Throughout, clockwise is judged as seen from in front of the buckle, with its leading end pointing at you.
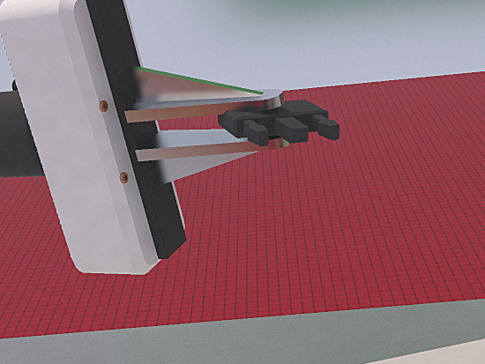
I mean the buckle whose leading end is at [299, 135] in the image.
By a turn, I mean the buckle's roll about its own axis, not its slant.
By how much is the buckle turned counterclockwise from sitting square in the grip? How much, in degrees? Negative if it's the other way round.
-13
